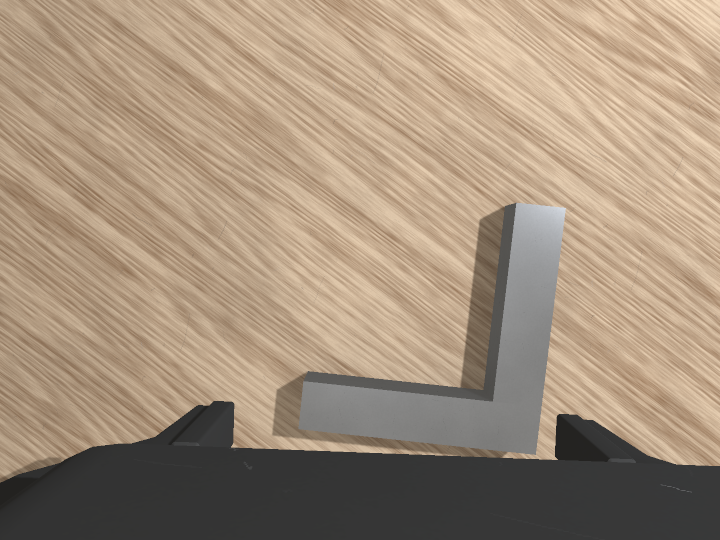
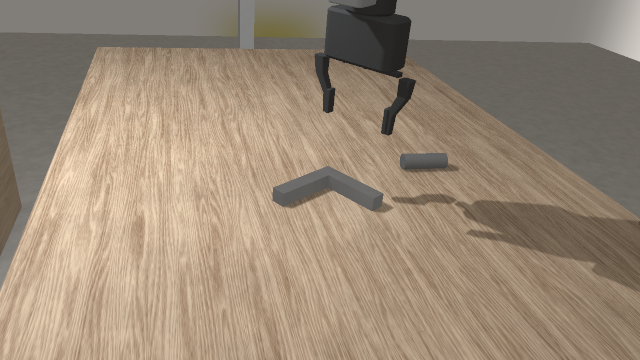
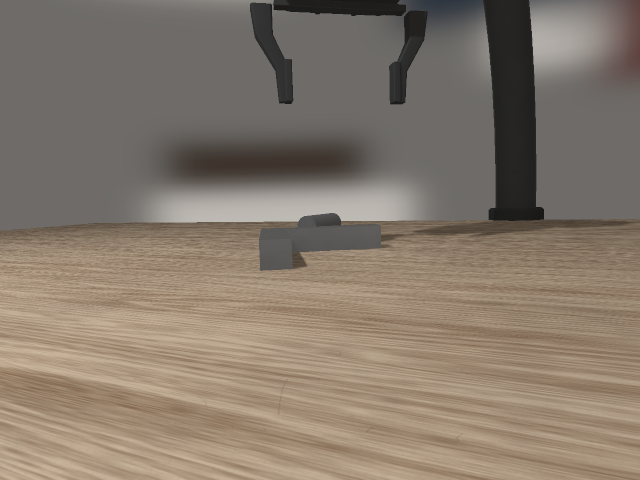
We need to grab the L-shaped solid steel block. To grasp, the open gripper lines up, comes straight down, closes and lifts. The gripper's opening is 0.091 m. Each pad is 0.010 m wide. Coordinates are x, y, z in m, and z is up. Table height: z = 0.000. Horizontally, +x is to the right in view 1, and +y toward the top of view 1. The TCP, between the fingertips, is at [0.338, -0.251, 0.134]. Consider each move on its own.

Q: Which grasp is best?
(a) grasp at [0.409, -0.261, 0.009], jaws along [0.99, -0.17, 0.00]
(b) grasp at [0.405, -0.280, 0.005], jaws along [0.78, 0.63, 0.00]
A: (a)

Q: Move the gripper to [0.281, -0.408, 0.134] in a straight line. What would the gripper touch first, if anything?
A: Nothing
